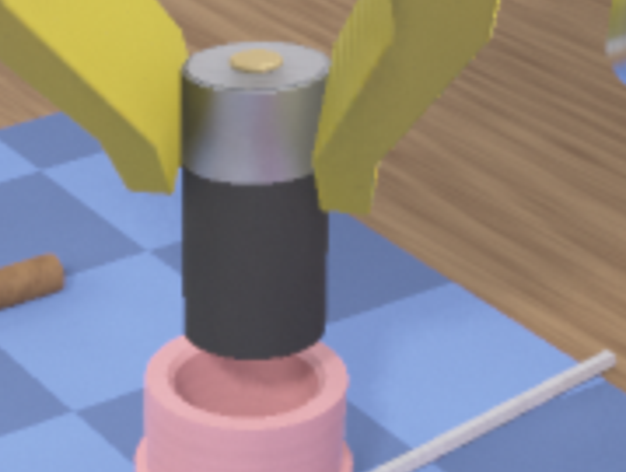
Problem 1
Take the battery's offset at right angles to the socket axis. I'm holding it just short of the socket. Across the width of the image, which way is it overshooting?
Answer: To the right.

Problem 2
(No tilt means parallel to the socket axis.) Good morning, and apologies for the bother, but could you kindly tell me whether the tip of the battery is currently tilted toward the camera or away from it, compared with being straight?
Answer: Toward

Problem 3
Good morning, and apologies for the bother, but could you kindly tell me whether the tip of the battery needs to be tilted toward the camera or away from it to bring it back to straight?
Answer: Away

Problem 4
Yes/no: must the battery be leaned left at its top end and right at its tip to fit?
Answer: no

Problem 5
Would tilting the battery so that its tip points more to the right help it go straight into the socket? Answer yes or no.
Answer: no
